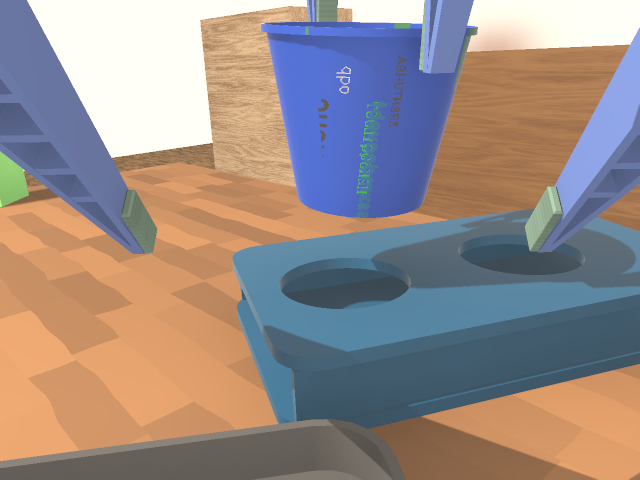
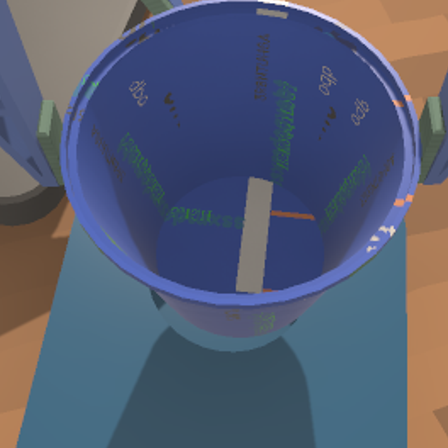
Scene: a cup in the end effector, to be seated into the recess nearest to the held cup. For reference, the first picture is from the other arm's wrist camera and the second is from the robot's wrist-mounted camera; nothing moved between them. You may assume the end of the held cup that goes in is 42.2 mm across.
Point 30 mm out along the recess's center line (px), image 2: (239, 224)

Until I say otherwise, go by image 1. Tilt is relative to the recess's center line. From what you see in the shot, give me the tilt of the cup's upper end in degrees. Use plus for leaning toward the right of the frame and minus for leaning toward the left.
3°

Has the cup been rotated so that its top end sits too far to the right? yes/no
yes
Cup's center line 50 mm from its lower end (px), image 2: (239, 143)
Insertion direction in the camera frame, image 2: [-0.06, 0.50, 0.86]
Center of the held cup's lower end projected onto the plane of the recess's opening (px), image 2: (229, 294)
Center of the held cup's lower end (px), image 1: (360, 195)
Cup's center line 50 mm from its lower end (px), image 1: (367, 37)
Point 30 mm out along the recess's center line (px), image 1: (342, 196)
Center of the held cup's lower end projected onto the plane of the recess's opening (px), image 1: (361, 276)

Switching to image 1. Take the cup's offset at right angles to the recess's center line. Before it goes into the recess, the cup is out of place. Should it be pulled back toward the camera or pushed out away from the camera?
Pulled back

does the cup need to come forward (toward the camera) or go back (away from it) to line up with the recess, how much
forward, 3.2 mm

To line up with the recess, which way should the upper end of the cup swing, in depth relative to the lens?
Away from the lens

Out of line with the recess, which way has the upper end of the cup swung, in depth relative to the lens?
Toward the lens
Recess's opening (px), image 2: (229, 271)
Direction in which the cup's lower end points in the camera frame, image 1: [-0.01, 0.92, 0.39]
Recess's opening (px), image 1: (344, 280)
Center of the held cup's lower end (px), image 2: (239, 251)

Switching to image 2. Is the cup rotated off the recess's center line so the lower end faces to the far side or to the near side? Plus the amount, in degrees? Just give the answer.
Far side, 2°
